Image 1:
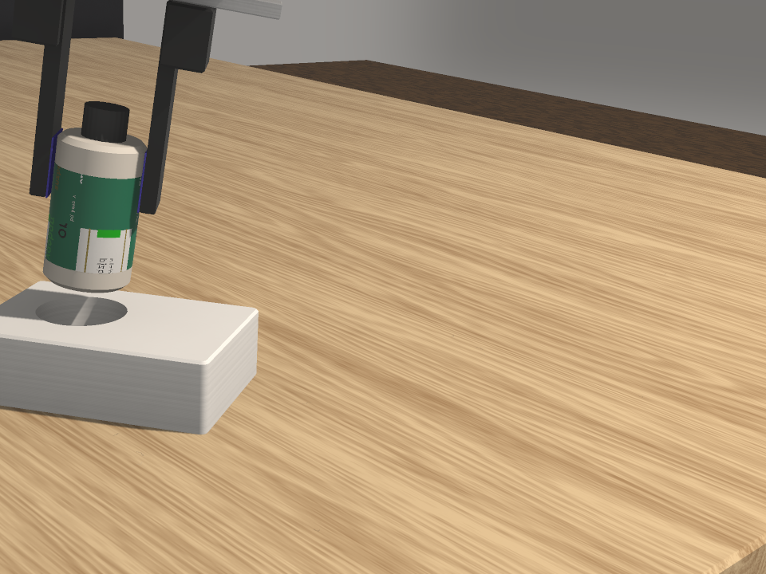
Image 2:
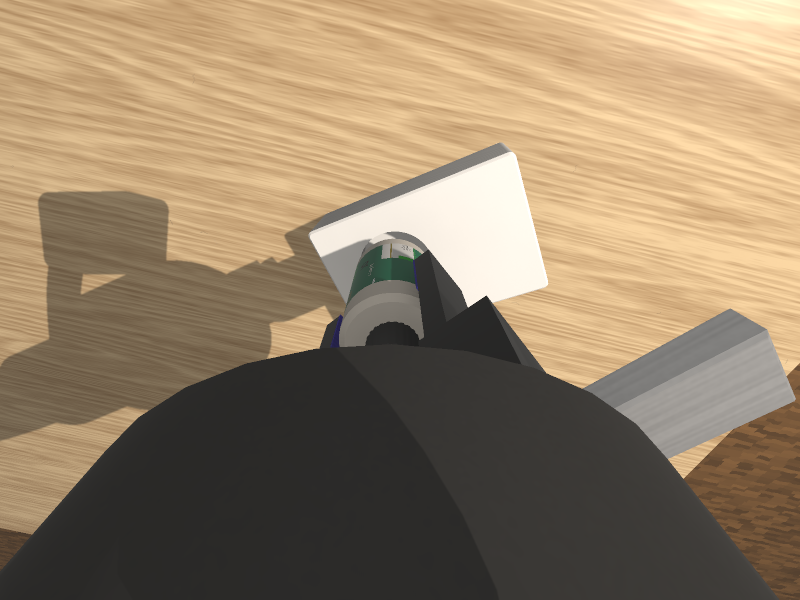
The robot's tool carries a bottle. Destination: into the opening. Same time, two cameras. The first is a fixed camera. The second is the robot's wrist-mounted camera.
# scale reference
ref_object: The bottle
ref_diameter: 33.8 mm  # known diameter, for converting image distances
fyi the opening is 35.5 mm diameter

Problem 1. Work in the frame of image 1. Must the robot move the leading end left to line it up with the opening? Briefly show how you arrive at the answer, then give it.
Leading end at (86, 279), opening at (81, 310)
Gap along the axis ≈ 12.5 mm
Pushed straight in, it lands at (86, 309)
Its miss has a component of 4.9 px right
Scale that way ≈ 2.59 px/mm
Offset = 4.9 / 2.59 = 1.9 mm
=> Yes
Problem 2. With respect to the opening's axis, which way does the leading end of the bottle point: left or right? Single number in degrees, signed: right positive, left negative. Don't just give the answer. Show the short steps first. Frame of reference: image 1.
Leading end at (86, 279)
50 mm back along its center line: (101, 157)
If it were straight, that would be at (84, 155)
The difference has a component of 16.2 px right
At about 2.69 px/mm, that's 16.2 / 2.69 = 6.0 mm
Its rear end leans asin(6.0 / 50) = 7° that way, so its leading end points left
=> -7
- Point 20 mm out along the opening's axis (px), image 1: (81, 262)
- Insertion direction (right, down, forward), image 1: [-0.07, 0.95, 0.30]
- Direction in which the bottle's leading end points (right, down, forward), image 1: [-0.19, 0.94, 0.29]
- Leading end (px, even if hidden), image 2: (394, 273)
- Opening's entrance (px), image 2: (396, 266)
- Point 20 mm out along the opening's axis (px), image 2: (391, 286)
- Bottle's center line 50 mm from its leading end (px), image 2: (393, 331)
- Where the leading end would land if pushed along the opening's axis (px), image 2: (396, 262)
